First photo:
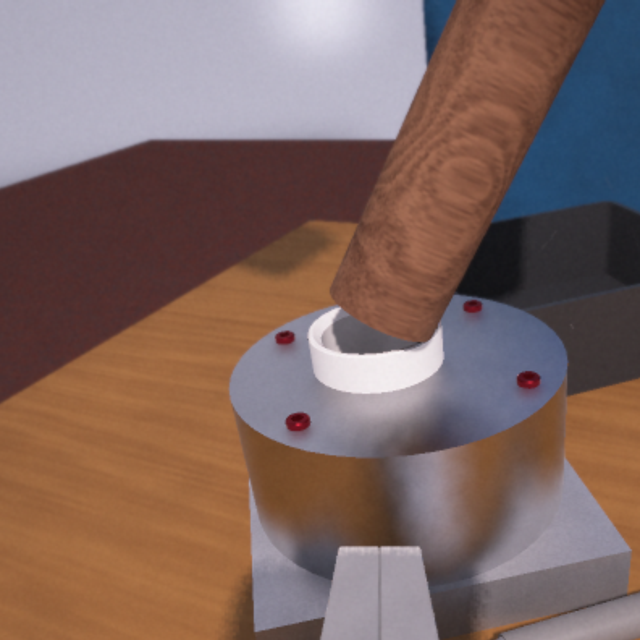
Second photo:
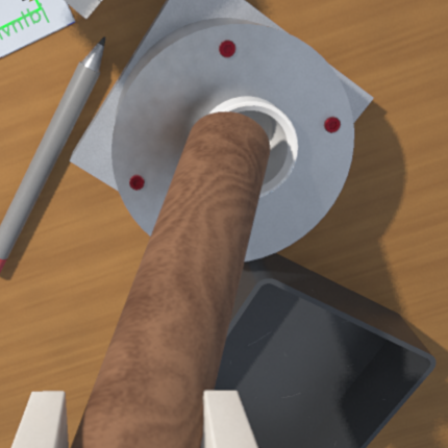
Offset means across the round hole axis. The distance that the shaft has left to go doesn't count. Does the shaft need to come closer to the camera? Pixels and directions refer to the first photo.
No.
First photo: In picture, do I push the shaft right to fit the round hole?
No
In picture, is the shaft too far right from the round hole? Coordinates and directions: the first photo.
Yes
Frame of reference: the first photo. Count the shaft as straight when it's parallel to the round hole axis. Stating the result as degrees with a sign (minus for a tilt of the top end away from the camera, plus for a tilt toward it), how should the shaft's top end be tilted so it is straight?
+3°
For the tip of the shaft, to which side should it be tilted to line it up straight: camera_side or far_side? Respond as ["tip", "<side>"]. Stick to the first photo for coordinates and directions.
["tip", "far_side"]
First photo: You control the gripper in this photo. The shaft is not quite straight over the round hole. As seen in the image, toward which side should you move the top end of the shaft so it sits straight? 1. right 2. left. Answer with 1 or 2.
2
